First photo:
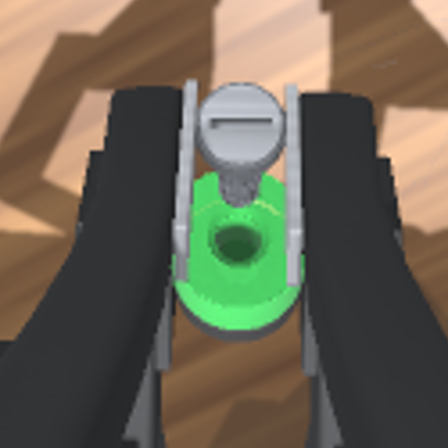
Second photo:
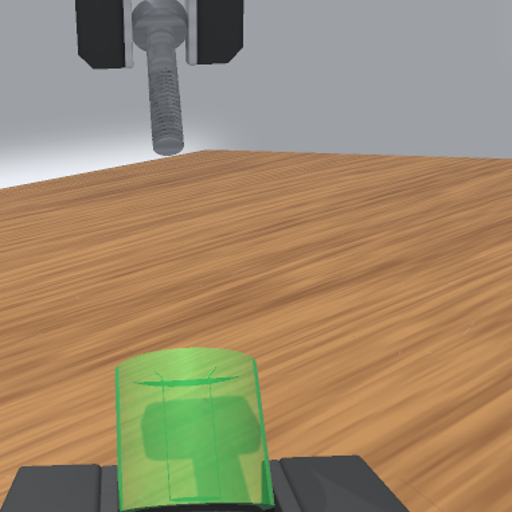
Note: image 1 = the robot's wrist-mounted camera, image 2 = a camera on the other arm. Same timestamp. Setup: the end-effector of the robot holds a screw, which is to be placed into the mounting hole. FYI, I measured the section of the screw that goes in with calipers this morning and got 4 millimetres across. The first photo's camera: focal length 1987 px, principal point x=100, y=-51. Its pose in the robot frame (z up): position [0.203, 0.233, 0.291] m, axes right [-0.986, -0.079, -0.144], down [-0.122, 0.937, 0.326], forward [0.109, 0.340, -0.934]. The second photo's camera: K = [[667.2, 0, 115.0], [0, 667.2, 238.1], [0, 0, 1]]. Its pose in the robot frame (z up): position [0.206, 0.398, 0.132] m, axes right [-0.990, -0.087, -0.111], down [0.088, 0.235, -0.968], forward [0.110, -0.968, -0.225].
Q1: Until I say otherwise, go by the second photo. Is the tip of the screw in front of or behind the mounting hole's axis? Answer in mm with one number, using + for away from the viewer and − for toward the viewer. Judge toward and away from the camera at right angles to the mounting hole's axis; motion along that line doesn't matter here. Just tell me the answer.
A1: -1.4

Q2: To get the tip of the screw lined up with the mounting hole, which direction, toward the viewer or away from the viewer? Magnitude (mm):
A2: Away, 1.4 mm

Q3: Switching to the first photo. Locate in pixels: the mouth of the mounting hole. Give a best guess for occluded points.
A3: x=238, y=236

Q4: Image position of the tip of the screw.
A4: x=239, y=187

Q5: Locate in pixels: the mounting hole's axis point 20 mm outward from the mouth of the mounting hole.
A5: x=239, y=191

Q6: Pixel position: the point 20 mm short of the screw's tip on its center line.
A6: x=240, y=130

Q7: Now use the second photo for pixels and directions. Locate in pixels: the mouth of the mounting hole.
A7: x=185, y=368

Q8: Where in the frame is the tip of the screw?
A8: x=168, y=147

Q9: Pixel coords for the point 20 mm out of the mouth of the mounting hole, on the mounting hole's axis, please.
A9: x=172, y=206

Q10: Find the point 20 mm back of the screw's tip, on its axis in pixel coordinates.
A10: x=159, y=26

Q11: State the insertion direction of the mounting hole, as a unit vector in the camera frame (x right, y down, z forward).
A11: [0.03, 0.89, -0.45]

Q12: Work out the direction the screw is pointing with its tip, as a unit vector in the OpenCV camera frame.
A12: [0.03, 0.89, -0.45]

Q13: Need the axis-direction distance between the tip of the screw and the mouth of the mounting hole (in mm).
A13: 27.5 mm

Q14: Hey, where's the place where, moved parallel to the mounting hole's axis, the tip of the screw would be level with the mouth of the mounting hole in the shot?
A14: x=185, y=365

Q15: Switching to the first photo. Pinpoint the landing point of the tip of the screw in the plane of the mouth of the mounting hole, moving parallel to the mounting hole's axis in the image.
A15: x=237, y=249

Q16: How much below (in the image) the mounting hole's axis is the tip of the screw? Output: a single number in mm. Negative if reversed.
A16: 1.4

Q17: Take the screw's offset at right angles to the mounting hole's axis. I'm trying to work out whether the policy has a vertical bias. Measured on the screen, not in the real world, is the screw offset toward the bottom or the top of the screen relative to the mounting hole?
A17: Bottom
